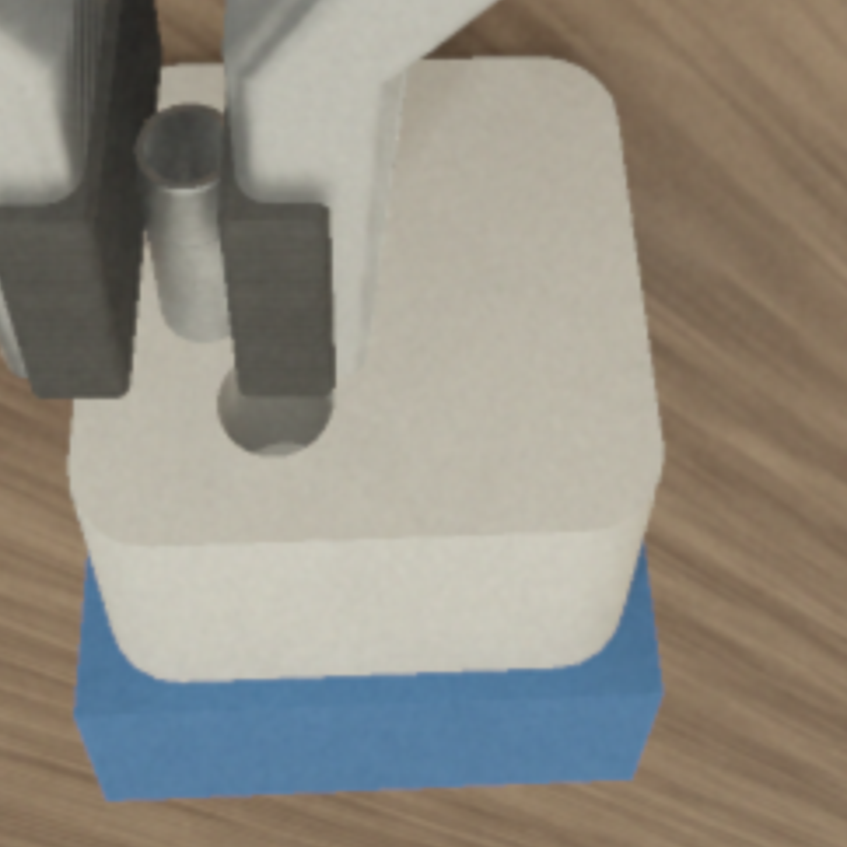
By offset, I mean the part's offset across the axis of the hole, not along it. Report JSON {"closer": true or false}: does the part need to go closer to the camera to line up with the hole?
{"closer": true}
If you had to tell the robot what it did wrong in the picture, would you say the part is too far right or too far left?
I'd say it's too far left.
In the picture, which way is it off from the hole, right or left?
left
